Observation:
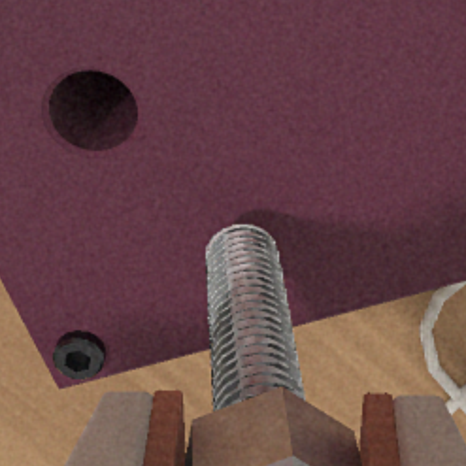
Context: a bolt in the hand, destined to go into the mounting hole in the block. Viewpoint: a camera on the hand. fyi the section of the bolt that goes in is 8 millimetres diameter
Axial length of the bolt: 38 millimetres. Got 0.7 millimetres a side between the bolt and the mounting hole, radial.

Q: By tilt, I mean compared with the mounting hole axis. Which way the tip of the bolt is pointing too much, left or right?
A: It points too much to the left.

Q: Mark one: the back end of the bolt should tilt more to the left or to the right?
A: left

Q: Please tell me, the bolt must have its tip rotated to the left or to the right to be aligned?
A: To the right.

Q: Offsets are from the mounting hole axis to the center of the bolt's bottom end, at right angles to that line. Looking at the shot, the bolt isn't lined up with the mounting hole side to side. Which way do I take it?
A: Left

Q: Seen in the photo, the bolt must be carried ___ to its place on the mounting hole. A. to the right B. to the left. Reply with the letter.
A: B

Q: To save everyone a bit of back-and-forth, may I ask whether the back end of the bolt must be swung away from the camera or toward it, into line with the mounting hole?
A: Away

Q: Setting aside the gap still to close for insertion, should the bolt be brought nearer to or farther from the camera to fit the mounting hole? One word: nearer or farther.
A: nearer

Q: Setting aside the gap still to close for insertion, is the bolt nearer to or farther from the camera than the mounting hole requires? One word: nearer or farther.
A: farther

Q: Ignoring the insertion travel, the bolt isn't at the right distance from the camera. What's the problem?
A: It's too far from the camera.
